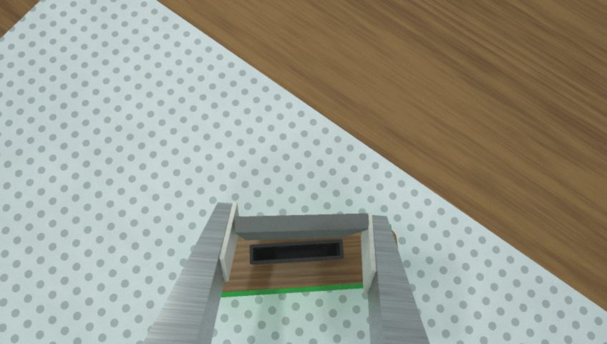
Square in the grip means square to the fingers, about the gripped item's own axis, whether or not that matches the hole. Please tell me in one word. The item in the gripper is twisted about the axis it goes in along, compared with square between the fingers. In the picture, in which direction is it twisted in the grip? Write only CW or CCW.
CCW

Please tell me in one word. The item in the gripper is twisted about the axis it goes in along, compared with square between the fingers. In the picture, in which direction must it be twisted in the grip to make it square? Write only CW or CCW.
CW

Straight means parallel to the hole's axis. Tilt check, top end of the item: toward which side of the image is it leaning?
Right

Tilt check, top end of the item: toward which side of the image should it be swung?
Left

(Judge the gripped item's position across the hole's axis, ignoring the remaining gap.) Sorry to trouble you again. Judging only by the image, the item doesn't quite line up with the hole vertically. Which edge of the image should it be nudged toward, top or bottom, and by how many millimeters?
Bottom, 7.9 mm
